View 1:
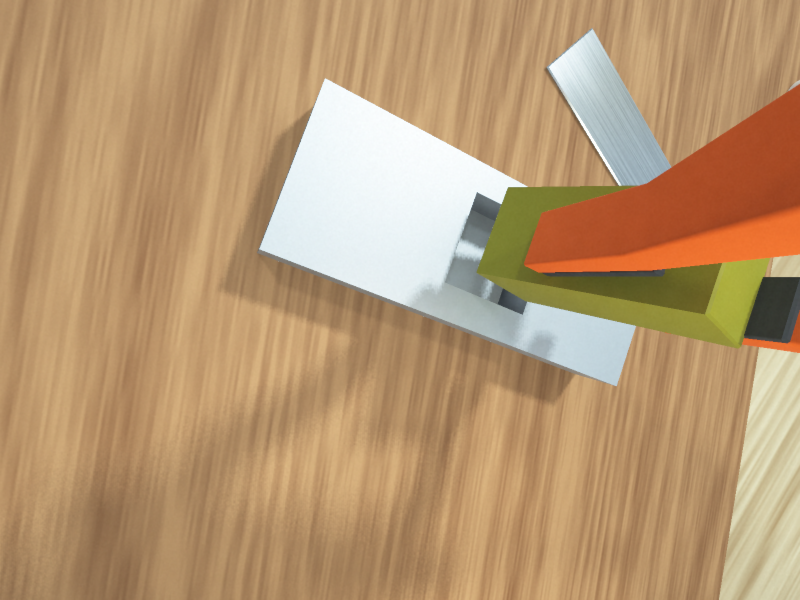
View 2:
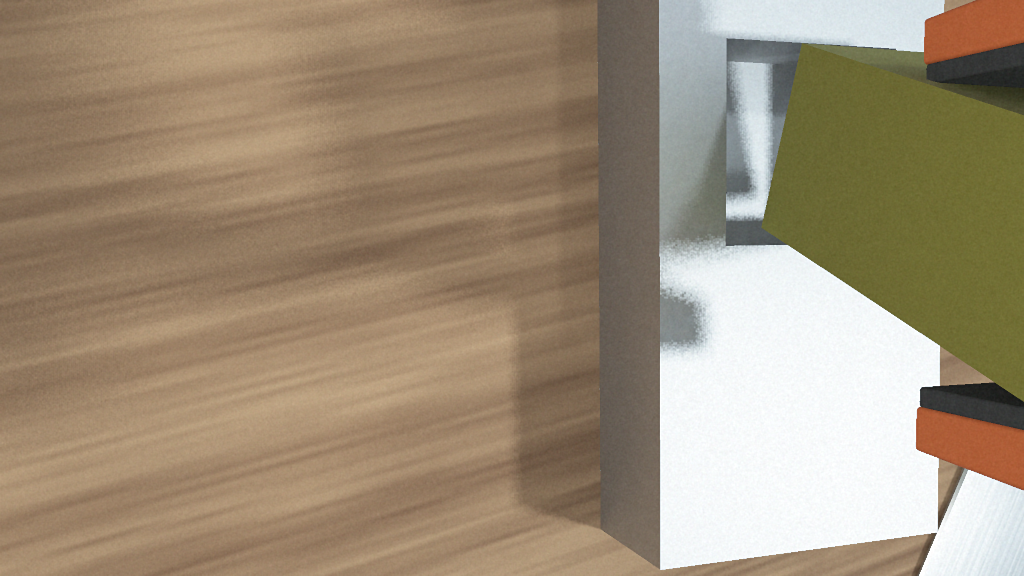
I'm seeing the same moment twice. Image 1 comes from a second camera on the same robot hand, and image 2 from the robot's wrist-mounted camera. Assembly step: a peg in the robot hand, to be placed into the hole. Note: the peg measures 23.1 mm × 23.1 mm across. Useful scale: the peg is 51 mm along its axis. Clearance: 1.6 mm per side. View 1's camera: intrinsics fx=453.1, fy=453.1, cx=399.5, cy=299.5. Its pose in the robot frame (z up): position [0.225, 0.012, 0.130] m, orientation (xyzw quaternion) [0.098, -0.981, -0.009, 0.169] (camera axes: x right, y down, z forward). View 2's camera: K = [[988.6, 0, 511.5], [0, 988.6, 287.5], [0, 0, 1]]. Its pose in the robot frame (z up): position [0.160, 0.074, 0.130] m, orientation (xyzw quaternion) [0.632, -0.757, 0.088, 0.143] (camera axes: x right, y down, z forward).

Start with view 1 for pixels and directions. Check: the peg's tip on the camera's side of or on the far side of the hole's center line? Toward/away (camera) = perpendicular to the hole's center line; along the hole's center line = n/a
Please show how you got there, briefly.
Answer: View 1: leading end at [515, 247], hole at [500, 254]
View 2: leading end at [857, 140], hole at [813, 144]
Let g be the gap along the axis, d the offset away from view 1's camera, and s the offset downward in view 1
s ≈ -1.7 mm
In view 1 it looks 4.1 mm out along the axis: 0.53 g + 0.85 d + 0.01 s = 4.1
In view 2 it looks 0.3 mm across the axis (down is positive): 0.95 d + 0.32 s = 0.3
Solving: g = 6.3 mm, d = 0.9 mm
=> Far side
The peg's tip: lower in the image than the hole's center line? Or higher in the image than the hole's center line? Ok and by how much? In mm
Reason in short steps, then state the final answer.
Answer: Leading end at [515, 247], hole at [500, 254]
Gap along the axis ≈ 6.4 mm
Pushed straight in, it lands at [502, 248]
Its miss has a component of 6.1 px up in the image
Scale that way ≈ 3.58 px/mm
Offset = 6.1 / 3.58 = 1.7 mm
=> 1.7 mm higher
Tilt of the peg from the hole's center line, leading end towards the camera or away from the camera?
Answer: Towards
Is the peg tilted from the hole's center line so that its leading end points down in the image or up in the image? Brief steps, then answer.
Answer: Leading end at [515, 247]
50 mm back along its center line: [737, 272]
If it were straight, that would be at [690, 229]
The difference has a component of 49.3 px down in the image
At about 5.81 px/mm, that's 49.3 / 5.81 = 8.5 mm
Its rear end leans asin(8.5 / 50) = 10° that way, so its leading end points up in the image
=> Up
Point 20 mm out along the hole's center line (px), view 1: [545, 251]
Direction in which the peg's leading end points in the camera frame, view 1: [-0.61, -0.18, 0.77]
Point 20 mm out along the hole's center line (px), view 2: [922, 128]
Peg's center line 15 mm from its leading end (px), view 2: [937, 175]
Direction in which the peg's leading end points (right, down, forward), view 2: [-0.30, -0.39, 0.87]
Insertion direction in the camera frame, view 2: [-0.33, -0.05, 0.94]
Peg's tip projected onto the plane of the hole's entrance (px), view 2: [825, 145]
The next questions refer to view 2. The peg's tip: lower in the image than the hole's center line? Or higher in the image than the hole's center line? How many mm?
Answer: 0.3 mm lower
